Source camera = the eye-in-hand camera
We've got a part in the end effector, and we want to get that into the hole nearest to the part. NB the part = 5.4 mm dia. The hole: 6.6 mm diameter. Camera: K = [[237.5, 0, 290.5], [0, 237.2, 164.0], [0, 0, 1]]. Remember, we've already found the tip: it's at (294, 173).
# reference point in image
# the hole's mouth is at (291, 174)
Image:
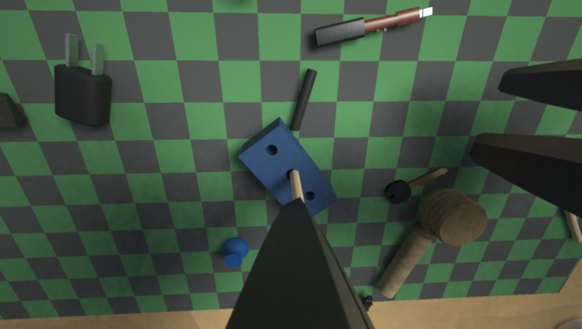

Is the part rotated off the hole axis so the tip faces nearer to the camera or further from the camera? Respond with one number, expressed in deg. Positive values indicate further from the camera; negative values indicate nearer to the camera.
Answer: -0.5
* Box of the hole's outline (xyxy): [286, 169, 296, 179]
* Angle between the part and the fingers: 0.7°
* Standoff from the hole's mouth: 0.2 mm
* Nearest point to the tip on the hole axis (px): (291, 174)
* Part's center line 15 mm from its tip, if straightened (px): (295, 185)
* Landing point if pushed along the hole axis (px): (294, 173)
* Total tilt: 0.5°
